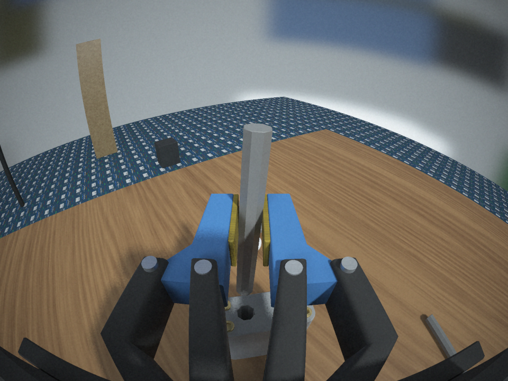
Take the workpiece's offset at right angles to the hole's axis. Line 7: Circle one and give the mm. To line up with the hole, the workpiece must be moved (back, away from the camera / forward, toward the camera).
Forward, toward the camera, 10.7 mm
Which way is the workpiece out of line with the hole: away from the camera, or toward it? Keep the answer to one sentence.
It is out of line away from the camera.
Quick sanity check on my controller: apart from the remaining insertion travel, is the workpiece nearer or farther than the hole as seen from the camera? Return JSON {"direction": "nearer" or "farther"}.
{"direction": "farther"}
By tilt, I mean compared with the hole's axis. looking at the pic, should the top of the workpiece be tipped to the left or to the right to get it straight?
left
